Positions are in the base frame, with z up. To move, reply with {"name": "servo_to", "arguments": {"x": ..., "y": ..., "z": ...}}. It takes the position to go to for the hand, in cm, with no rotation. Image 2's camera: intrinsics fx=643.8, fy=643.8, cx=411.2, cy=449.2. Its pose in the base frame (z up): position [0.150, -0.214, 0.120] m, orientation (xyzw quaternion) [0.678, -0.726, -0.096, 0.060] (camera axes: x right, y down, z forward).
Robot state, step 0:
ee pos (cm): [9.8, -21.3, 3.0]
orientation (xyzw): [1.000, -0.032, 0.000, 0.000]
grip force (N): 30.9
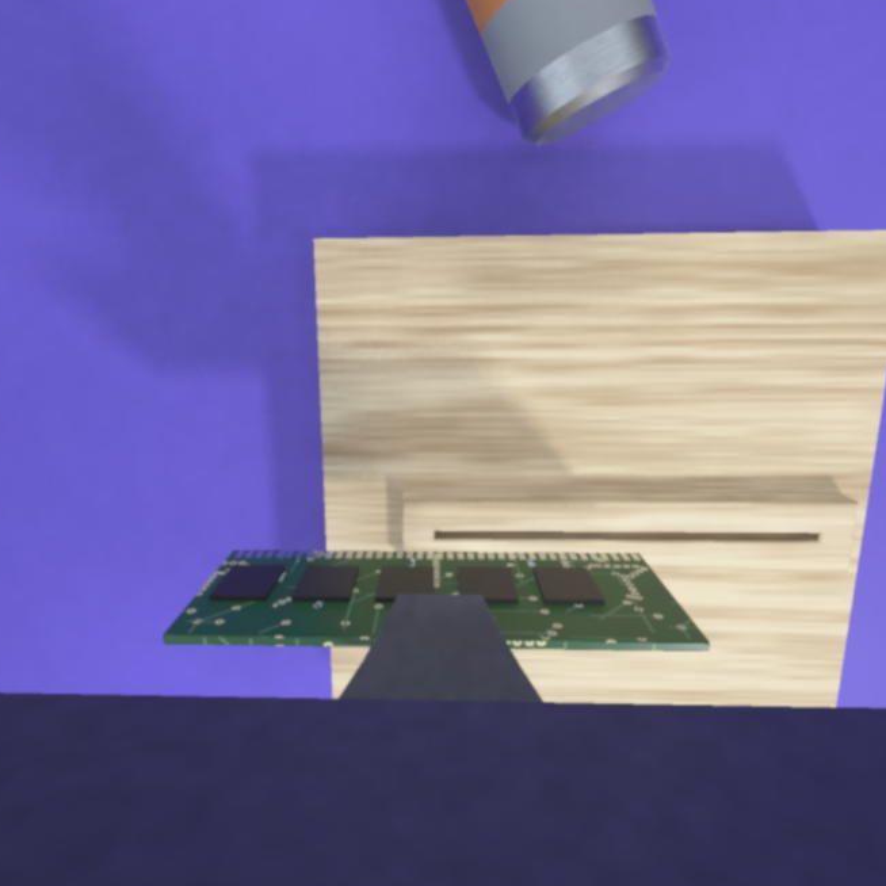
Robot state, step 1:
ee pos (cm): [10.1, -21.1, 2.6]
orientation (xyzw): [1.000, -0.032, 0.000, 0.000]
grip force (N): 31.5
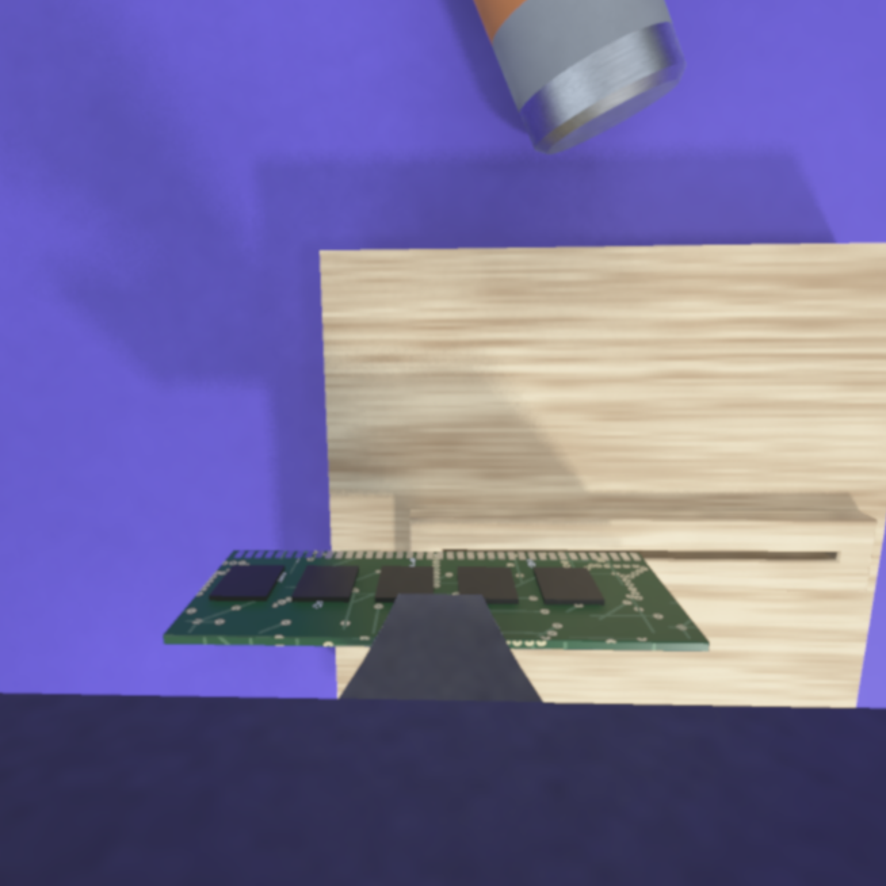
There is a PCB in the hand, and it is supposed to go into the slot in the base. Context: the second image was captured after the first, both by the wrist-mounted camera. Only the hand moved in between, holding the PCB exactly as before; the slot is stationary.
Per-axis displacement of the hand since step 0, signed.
[0.3, 0.2, -0.4]
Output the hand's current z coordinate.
2.6
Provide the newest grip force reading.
31.5 N
